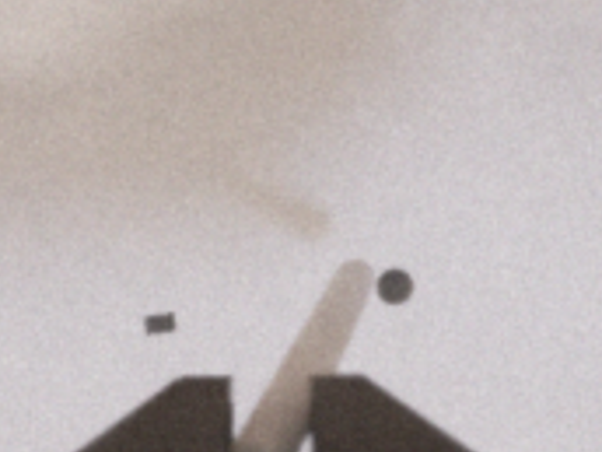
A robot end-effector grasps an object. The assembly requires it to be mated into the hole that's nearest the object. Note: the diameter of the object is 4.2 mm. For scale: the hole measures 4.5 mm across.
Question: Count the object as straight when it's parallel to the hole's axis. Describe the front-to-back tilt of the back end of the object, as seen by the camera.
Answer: Leaning toward the camera

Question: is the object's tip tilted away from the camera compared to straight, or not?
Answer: yes

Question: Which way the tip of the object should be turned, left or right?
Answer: It should be turned to the left.

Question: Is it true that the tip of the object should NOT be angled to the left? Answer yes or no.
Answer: no

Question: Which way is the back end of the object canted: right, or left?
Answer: It's canted left.

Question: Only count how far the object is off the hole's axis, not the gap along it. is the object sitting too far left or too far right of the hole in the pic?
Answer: too far left

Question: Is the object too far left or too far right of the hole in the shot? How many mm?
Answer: Left, 3.8 mm

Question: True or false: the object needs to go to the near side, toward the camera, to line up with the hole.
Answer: False

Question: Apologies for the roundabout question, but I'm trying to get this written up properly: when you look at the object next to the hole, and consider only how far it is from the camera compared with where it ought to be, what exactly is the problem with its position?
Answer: It's too close to the camera
